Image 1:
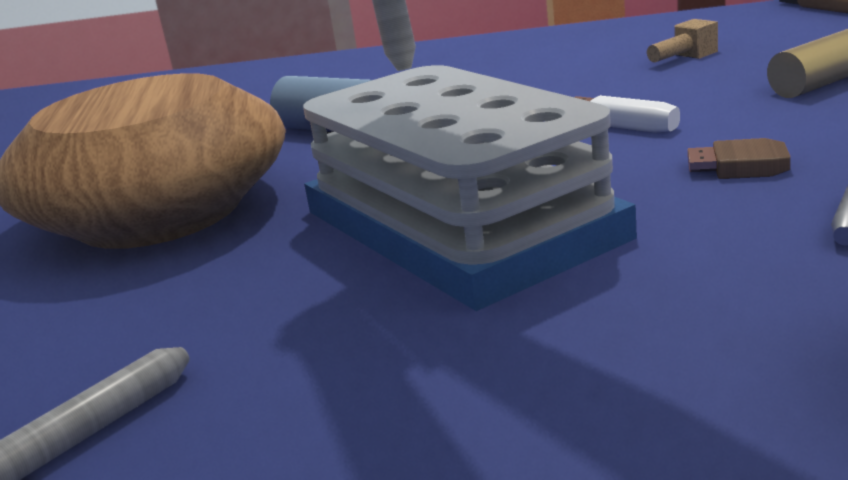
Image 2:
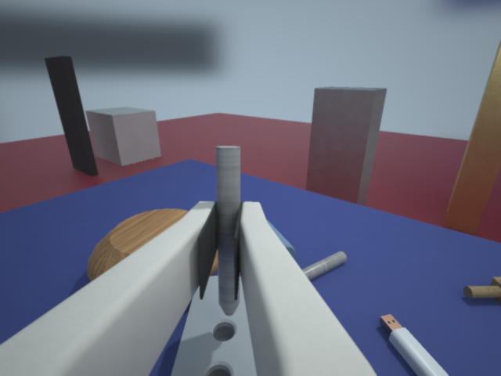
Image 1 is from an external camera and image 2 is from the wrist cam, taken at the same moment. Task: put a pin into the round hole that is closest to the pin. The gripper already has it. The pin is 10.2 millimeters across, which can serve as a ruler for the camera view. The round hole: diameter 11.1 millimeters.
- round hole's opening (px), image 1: [400, 108]
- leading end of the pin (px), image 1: [404, 69]
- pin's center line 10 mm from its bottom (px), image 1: [397, 37]
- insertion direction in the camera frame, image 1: [0.13, 0.90, 0.42]
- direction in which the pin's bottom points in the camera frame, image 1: [0.22, 0.94, 0.27]
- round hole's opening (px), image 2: [223, 329]
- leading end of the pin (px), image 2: [229, 312]
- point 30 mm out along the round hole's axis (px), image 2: [221, 282]
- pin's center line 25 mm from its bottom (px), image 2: [229, 265]
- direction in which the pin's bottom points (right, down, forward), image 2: [-0.01, 0.98, 0.22]
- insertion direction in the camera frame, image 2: [0.00, 0.92, 0.39]
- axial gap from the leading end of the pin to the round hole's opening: 12.3 mm
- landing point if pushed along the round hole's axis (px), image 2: [230, 331]
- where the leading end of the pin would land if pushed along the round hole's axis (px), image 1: [409, 106]
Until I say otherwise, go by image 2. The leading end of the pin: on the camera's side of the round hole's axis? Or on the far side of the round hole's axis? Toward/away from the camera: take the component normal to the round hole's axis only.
camera's side
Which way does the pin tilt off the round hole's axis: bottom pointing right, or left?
left
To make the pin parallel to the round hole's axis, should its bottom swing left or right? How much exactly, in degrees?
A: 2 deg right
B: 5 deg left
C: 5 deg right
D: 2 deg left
A
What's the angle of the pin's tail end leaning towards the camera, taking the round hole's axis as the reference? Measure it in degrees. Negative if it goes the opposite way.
-10
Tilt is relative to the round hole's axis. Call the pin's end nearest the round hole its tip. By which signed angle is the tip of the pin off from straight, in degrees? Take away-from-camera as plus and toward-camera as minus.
-10°
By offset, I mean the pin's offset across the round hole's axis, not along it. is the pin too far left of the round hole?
no
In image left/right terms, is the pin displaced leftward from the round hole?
No
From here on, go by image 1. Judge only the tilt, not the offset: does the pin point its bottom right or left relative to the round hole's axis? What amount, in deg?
5 deg right
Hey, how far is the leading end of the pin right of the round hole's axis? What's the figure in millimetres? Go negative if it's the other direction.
+3.1
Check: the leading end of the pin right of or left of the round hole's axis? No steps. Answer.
right
